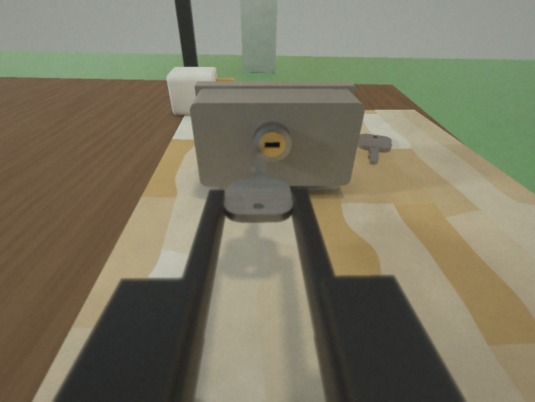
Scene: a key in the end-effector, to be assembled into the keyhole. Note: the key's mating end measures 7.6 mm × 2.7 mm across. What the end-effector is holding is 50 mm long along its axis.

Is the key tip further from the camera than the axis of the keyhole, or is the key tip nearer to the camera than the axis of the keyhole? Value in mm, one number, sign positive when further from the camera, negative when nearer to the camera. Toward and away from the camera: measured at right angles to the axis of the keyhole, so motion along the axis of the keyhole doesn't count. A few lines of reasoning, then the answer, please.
Tip at (258, 159), keyhole at (272, 144)
Gap along the axis ≈ 5.2 mm
Pushed straight in, it lands at (258, 155)
Its miss has a component of 9.4 px further from the camera
Scale that way ≈ 1.77 px/mm
Offset = 9.4 / 1.77 = 5.3 mm
Answer: +5.3

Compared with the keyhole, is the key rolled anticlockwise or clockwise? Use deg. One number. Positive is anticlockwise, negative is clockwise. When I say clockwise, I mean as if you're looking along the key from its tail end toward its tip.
0

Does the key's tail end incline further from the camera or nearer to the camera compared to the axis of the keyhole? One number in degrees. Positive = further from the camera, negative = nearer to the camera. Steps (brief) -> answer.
Tip at (258, 159)
50 mm back along its center line: (258, 217)
If it were straight, that would be at (259, 222)
The difference has a component of 4.8 px nearer to the camera
At about 2.12 px/mm, that's 4.8 / 2.12 = 2.3 mm
Its tail end leans asin(2.3 / 50) = 3° that way, so its tip points further from the camera
Answer: -3

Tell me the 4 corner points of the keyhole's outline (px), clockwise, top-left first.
(264, 142), (280, 142), (279, 147), (264, 147)

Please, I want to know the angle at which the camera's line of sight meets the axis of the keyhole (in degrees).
25°

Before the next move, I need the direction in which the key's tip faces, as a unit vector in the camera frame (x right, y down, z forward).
[-0.02, -0.54, 0.84]

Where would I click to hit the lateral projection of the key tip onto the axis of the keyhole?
(272, 149)
